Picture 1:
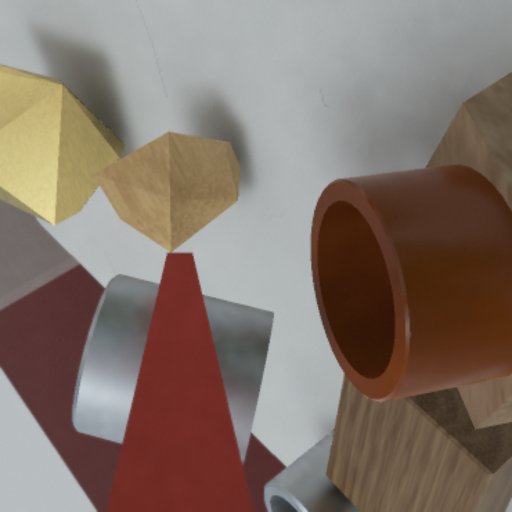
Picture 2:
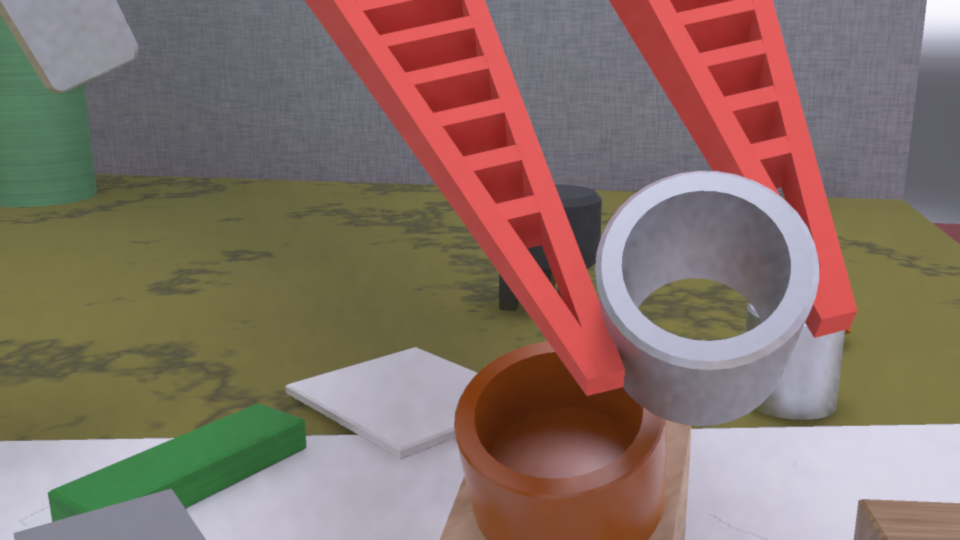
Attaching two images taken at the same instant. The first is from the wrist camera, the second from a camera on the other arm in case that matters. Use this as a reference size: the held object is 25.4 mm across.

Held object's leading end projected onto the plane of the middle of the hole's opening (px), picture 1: [330, 378]

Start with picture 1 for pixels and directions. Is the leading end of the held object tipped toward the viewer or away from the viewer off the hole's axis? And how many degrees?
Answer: 15° toward

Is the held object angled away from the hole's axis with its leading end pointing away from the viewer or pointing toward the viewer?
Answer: Toward
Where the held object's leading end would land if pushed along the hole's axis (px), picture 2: [694, 399]
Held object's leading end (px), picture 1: [256, 391]
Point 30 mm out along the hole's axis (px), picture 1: [157, 319]

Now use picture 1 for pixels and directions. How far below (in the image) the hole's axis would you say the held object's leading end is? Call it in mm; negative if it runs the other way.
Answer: 13

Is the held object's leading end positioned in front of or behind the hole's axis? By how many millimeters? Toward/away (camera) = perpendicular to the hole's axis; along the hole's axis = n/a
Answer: 17 mm behind

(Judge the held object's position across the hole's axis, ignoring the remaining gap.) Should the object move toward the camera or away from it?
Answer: toward
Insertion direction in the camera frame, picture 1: [0.97, -0.10, 0.24]
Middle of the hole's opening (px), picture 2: [557, 410]

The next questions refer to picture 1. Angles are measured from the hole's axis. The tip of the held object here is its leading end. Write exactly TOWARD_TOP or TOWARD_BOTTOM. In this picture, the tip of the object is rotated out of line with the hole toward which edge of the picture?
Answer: TOWARD_BOTTOM

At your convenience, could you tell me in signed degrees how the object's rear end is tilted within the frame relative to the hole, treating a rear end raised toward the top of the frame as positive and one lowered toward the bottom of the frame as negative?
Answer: +23°
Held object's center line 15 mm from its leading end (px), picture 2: [700, 300]
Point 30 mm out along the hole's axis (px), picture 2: [538, 257]
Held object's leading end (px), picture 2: [695, 339]
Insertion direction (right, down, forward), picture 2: [0.14, 0.77, 0.62]
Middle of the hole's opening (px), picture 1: [352, 288]
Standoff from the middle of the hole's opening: 13 mm
